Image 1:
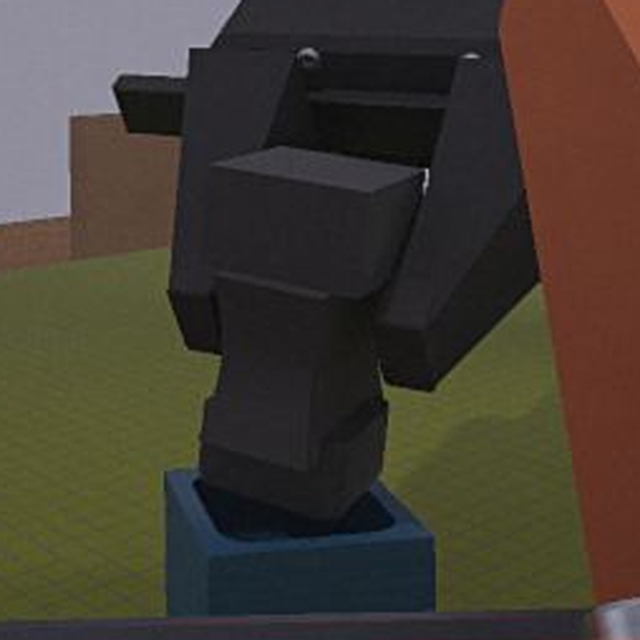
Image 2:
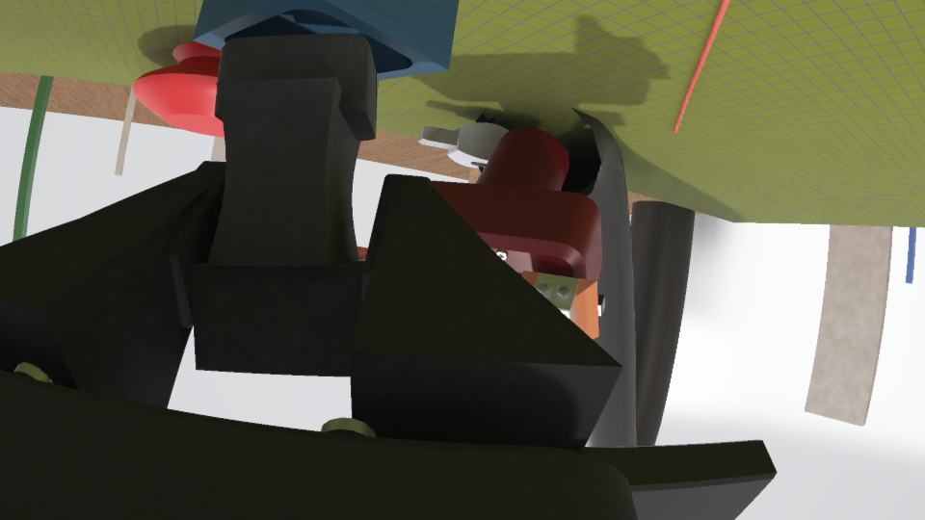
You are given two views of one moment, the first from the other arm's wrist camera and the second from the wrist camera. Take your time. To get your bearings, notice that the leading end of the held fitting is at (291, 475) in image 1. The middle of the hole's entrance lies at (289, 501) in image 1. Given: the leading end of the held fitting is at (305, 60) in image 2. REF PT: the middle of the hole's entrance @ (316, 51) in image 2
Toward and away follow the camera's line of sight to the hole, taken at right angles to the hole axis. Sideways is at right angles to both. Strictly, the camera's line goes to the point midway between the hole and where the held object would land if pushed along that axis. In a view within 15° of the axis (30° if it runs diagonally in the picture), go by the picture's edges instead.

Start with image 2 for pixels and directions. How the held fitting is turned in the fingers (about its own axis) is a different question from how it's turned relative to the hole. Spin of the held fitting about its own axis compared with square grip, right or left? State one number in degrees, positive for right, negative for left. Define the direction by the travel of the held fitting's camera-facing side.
0
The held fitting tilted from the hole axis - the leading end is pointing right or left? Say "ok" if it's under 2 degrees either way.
Left
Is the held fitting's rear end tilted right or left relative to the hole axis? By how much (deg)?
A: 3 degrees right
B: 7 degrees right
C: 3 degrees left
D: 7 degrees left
B
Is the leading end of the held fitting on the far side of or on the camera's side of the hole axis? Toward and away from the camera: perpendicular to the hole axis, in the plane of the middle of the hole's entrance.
Camera's side
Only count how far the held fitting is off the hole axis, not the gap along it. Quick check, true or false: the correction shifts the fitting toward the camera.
False
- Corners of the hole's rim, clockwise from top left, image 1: (186, 475), (344, 463), (405, 529), (224, 545)
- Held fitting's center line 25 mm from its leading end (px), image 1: (304, 340)
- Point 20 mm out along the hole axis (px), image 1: (288, 388)
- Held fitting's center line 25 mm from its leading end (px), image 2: (297, 187)
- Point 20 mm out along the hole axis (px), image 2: (298, 147)
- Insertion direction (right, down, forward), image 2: [0.13, -0.99, 0.00]
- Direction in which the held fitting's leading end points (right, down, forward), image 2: [0.01, -1.00, -0.02]
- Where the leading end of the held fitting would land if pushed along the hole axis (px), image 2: (308, 44)
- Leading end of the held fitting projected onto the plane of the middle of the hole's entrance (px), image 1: (291, 493)
